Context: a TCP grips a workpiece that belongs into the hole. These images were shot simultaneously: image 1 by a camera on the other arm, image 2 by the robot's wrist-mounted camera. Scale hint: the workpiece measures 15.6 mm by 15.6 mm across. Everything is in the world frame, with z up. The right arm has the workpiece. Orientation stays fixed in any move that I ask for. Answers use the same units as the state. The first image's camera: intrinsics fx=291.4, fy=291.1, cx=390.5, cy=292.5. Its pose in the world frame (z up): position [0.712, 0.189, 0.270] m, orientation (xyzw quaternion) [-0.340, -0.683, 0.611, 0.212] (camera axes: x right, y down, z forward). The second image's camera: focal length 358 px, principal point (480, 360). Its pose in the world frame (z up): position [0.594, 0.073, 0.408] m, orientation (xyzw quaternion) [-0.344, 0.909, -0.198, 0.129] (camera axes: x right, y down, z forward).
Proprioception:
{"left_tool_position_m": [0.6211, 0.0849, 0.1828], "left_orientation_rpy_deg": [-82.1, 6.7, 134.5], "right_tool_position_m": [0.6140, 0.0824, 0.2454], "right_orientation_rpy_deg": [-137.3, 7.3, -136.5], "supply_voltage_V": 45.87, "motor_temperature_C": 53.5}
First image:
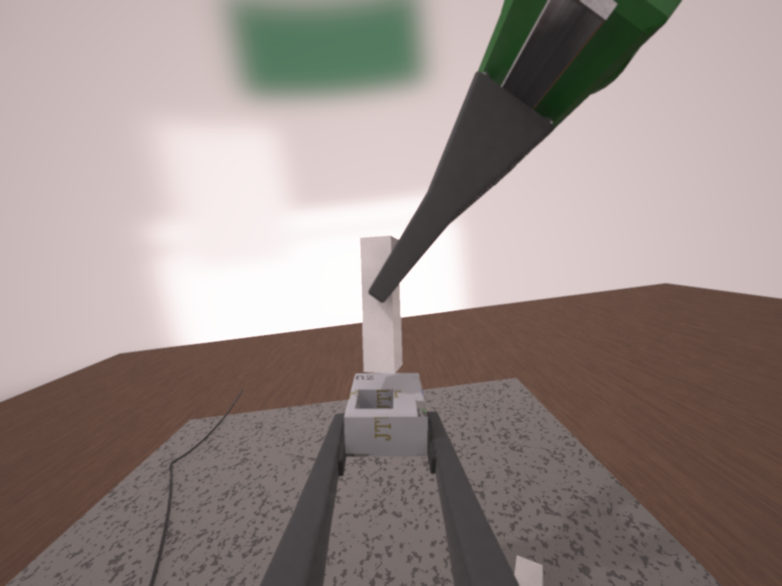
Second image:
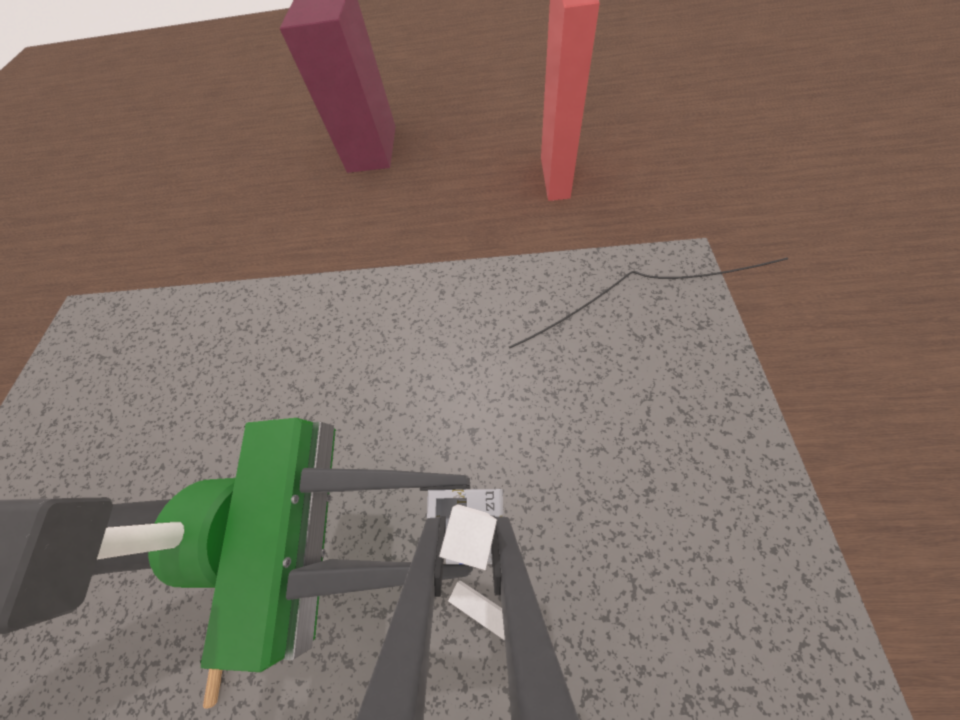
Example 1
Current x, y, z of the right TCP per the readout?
[0.6140, 0.0824, 0.2454]

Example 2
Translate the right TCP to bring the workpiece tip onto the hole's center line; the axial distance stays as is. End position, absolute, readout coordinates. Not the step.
[0.6246, 0.0870, 0.2457]

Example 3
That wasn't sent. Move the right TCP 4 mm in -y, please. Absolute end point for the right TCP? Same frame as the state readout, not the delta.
[0.6140, 0.0784, 0.2454]
